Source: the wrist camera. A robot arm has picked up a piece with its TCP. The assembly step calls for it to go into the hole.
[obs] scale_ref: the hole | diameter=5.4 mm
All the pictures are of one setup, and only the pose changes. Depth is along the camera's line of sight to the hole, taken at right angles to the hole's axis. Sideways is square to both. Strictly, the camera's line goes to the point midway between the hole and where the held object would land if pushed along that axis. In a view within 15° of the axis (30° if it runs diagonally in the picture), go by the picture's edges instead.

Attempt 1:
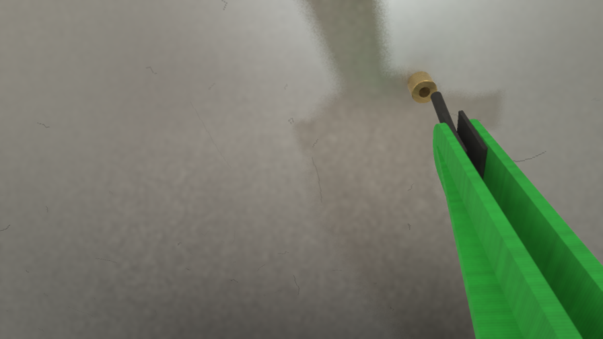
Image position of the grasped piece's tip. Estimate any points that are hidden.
[435, 95]

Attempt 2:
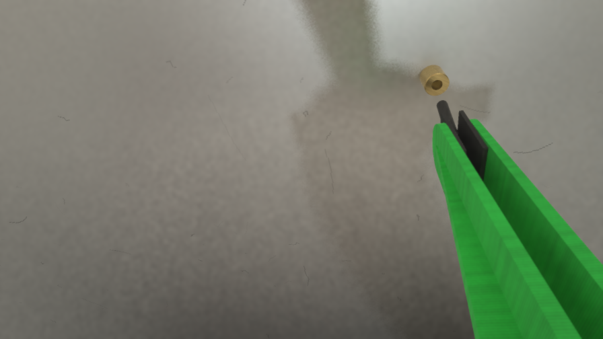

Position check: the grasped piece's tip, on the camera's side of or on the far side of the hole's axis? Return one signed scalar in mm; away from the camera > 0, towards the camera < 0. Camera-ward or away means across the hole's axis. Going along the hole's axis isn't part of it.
4.0

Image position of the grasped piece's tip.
[441, 104]

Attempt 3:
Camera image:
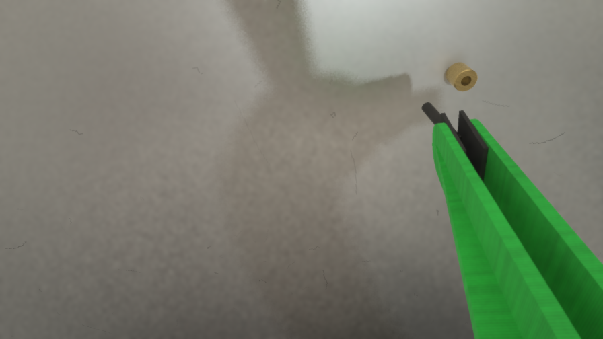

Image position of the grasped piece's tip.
[426, 106]

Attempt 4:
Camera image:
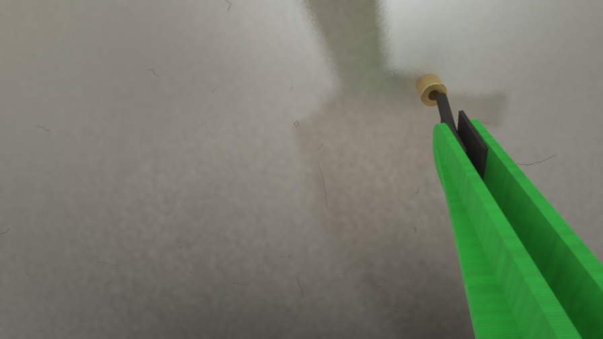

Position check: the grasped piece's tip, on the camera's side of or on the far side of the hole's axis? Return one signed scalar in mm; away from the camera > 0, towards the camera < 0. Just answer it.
2.2

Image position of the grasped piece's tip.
[441, 96]

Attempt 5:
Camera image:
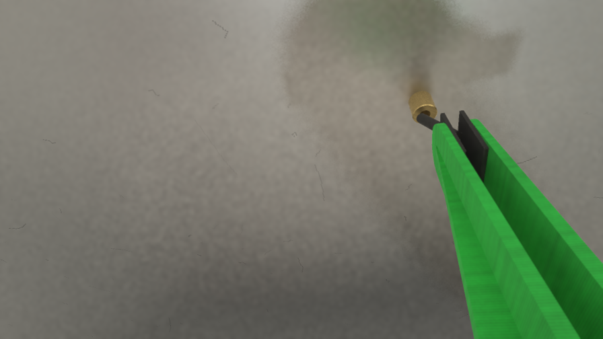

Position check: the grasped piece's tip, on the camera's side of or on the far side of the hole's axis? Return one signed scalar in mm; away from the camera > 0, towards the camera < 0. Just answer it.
-1.6

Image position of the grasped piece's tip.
[420, 118]

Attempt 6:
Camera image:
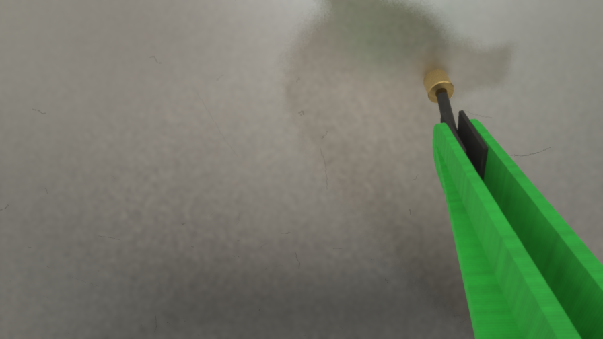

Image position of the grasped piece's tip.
[442, 96]

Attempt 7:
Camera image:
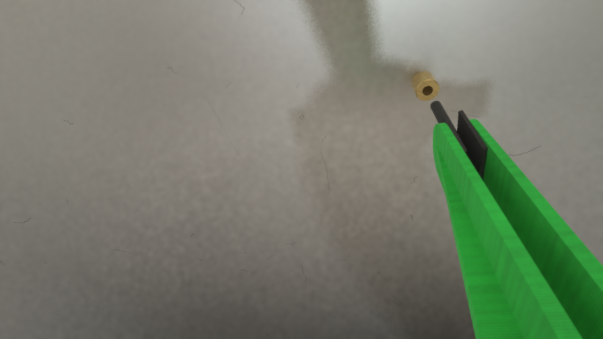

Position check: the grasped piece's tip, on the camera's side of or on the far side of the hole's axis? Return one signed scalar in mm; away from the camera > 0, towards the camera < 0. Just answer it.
0.0

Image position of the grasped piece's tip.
[435, 105]

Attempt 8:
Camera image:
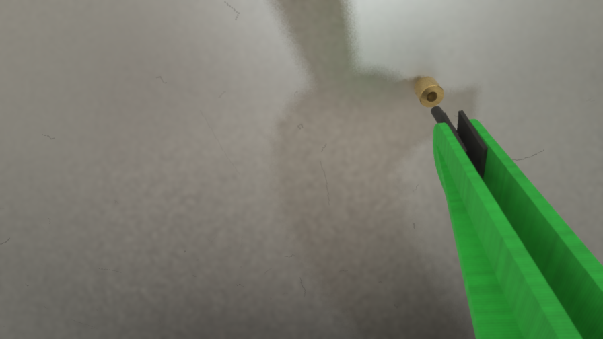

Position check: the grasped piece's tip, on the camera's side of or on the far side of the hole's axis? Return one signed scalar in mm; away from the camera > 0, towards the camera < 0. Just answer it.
2.5

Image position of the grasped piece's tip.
[435, 110]
